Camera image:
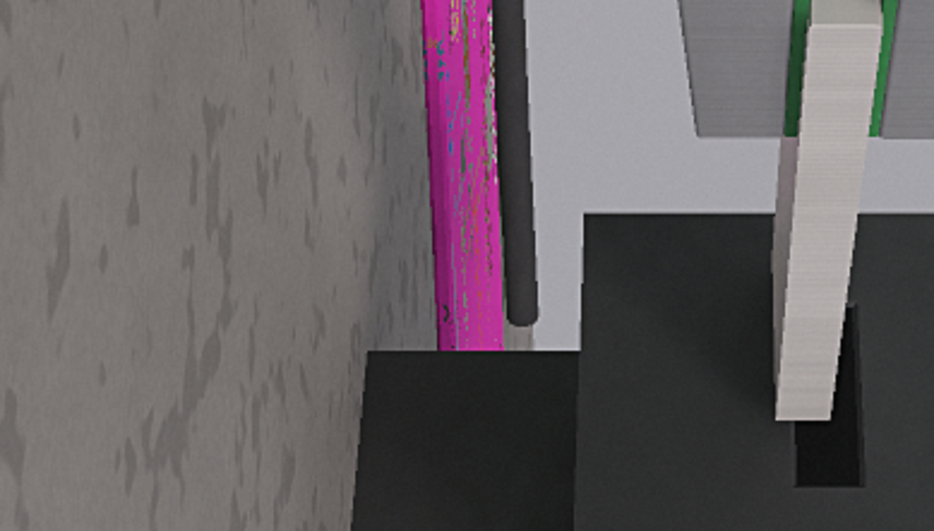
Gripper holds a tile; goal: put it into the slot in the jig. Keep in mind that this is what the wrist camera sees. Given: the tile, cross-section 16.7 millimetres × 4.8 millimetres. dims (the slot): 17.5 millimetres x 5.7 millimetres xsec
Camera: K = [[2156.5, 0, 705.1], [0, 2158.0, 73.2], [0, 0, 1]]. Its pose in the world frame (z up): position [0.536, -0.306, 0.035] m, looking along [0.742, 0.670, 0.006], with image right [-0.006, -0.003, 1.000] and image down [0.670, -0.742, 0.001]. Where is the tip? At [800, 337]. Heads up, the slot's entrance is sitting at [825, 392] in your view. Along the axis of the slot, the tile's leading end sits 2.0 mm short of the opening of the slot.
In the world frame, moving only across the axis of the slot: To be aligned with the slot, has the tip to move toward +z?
yes
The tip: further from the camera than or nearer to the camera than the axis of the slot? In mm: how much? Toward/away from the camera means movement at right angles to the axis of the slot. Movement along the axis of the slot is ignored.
further, 4.2 mm
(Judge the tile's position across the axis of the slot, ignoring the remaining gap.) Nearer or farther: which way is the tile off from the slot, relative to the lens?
Farther
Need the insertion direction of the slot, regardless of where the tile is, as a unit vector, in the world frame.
[0.99, 0.16, 0.00]
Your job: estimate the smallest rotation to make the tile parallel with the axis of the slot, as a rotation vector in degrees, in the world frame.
[0, 0, 0]
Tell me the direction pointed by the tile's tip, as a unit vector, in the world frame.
[0.99, 0.15, 0.00]
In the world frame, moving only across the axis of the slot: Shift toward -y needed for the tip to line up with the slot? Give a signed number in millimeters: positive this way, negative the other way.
4.5
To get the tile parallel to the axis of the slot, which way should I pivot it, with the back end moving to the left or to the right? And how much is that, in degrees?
0 degrees
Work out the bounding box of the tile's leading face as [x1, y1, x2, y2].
[772, 256, 829, 421]
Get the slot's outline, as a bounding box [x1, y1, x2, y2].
[791, 305, 860, 482]
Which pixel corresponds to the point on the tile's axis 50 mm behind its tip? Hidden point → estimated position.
[831, 26]
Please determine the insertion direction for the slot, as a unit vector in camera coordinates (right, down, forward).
[-0.01, 0.55, 0.84]
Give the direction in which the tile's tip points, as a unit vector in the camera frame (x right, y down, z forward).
[-0.01, 0.55, 0.84]
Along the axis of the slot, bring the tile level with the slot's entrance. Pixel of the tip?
[799, 347]
